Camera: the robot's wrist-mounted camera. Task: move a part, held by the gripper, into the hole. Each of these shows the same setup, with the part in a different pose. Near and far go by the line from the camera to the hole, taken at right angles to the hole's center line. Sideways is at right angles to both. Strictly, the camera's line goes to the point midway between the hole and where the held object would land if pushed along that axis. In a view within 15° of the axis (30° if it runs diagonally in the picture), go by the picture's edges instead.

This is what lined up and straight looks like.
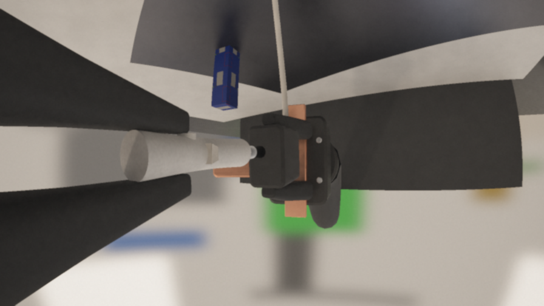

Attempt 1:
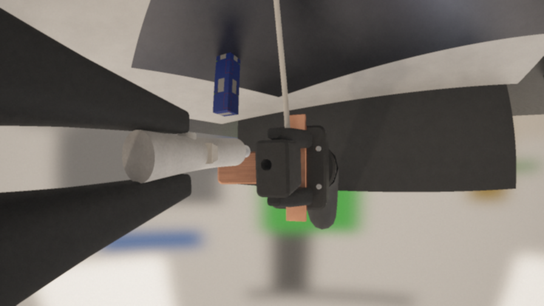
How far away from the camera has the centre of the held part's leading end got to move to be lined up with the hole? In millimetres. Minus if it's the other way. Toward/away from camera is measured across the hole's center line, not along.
-3

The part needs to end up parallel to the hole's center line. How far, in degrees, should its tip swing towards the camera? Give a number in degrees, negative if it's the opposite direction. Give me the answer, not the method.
3
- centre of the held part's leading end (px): [244, 151]
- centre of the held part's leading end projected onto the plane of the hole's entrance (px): [260, 150]

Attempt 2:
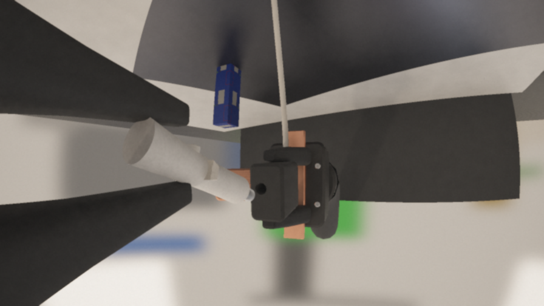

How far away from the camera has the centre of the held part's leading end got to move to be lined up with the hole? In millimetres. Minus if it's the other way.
2
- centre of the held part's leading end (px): [249, 195]
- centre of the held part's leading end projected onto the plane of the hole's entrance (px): [264, 189]

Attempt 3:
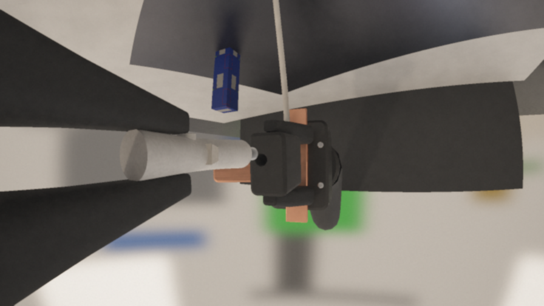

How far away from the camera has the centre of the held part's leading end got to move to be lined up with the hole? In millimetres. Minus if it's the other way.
-1

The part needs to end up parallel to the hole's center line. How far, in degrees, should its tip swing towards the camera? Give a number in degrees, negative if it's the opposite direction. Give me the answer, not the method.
-1
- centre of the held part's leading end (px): [252, 153]
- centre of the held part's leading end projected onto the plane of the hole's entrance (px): [259, 153]

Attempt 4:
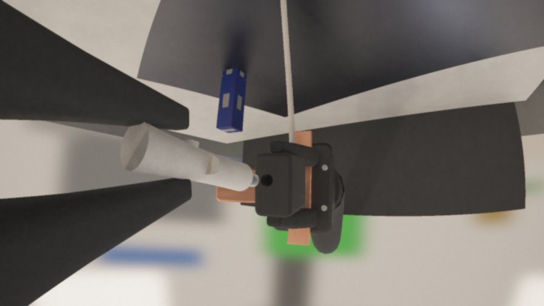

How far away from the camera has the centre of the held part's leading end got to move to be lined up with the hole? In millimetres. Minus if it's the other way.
-3

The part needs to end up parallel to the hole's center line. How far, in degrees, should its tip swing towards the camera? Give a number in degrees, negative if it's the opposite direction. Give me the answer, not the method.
-1
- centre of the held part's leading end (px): [253, 180]
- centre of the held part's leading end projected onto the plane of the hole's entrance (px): [261, 179]
